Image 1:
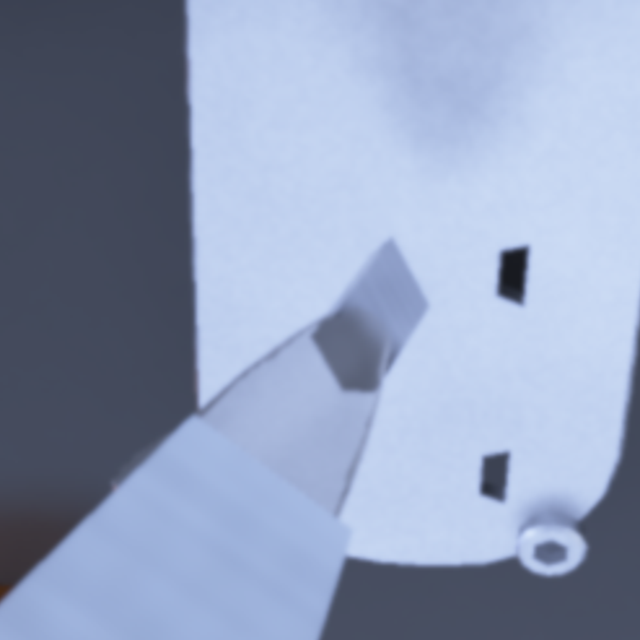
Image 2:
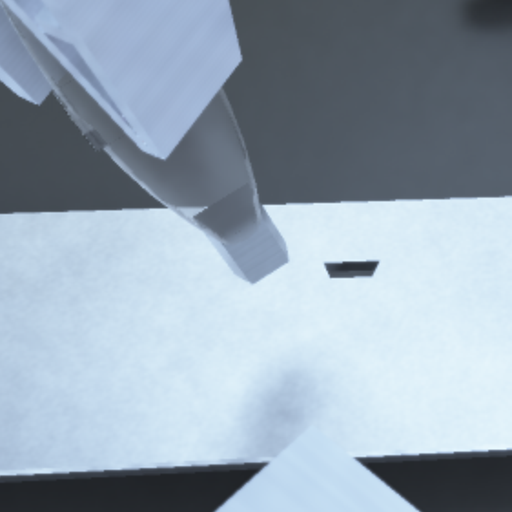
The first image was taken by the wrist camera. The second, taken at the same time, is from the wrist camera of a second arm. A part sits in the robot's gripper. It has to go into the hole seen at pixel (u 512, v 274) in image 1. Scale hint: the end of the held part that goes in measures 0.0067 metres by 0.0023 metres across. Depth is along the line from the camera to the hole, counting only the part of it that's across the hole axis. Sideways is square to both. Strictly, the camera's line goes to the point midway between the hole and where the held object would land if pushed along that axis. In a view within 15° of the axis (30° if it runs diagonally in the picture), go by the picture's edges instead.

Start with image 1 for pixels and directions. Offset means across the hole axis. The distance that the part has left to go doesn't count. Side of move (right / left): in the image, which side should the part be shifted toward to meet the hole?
Right

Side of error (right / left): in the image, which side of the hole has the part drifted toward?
Left

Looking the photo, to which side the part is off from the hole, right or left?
Left

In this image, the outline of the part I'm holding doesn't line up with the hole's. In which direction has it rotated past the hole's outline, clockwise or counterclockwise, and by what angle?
Counterclockwise, 32°.

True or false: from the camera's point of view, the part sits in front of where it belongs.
True

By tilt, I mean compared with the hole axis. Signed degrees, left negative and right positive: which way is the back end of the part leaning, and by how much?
-10°

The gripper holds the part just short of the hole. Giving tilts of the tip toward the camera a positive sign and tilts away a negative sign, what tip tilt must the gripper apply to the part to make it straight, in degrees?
+6°

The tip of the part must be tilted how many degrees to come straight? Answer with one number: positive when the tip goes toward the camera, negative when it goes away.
+6°
